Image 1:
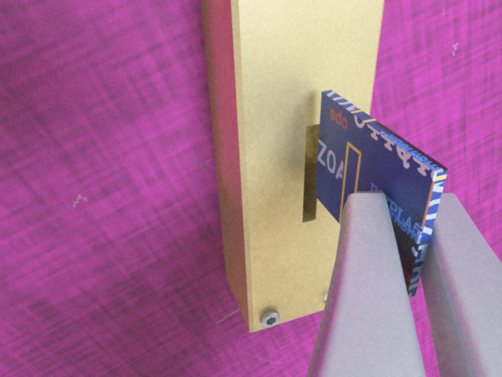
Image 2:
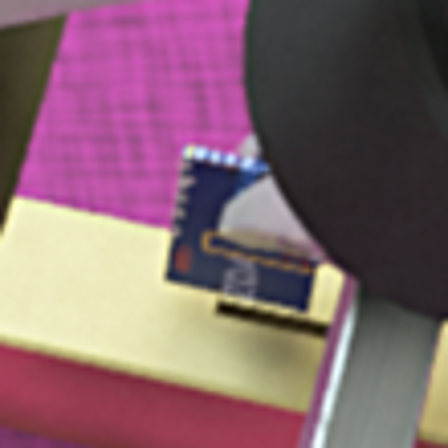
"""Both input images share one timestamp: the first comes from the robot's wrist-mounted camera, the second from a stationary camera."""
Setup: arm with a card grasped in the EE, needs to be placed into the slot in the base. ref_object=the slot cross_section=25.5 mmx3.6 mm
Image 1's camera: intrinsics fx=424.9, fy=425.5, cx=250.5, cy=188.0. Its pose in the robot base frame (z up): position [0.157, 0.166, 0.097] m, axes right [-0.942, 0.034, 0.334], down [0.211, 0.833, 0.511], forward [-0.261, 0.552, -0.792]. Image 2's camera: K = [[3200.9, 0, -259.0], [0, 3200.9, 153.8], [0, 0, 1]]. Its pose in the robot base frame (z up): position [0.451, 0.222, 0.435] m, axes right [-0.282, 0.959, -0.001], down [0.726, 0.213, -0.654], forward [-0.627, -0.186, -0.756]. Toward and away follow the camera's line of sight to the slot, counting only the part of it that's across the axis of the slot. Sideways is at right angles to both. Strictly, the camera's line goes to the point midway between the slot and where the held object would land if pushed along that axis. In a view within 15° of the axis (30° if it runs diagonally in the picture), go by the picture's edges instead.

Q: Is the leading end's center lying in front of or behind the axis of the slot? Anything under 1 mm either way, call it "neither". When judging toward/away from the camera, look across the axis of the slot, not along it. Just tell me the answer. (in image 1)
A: In front
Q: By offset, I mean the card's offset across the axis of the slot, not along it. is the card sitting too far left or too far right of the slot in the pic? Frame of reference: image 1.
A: too far right
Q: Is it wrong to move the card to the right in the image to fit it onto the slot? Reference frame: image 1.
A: Yes
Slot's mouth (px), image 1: (311, 176)
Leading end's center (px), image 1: (322, 146)
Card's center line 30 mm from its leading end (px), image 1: (416, 233)
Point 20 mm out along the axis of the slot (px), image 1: (358, 228)
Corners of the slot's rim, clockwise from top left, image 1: (306, 126), (321, 123), (315, 219), (302, 222)
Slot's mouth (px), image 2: (292, 323)
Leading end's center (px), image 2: (236, 294)
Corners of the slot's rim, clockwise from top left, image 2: (217, 297), (372, 332), (368, 349), (213, 314)
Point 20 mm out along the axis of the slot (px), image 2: (309, 245)
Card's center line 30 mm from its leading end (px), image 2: (258, 174)
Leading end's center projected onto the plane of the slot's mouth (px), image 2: (233, 310)
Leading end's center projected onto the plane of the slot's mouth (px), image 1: (313, 137)
